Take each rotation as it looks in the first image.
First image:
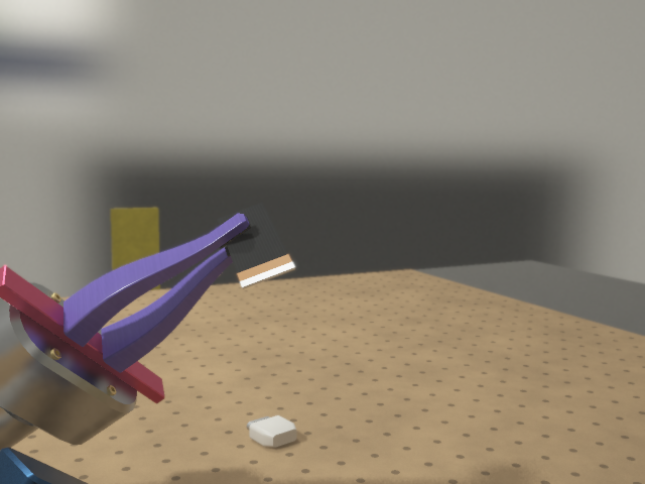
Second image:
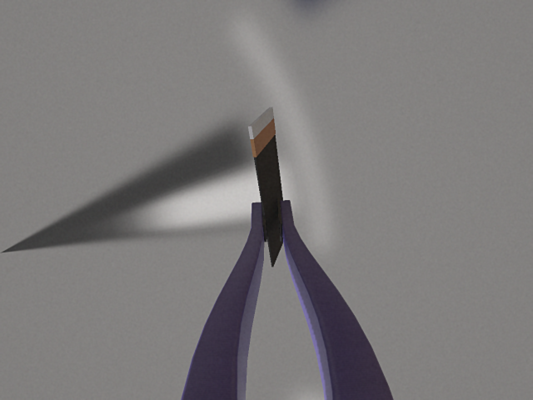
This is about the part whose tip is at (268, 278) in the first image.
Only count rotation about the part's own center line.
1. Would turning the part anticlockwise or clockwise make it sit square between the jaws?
Anticlockwise
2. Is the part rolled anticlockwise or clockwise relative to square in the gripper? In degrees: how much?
19° clockwise
